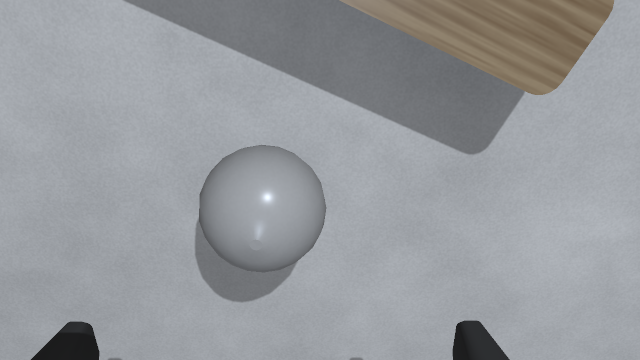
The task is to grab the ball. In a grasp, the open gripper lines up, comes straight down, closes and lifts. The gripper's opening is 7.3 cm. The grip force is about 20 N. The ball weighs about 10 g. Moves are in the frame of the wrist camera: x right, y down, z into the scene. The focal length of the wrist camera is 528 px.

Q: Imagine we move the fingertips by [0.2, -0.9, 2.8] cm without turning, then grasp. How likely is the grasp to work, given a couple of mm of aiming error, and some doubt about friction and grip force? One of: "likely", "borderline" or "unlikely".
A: unlikely

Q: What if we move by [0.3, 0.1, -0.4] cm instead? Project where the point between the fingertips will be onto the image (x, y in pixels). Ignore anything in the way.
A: [287, 351]
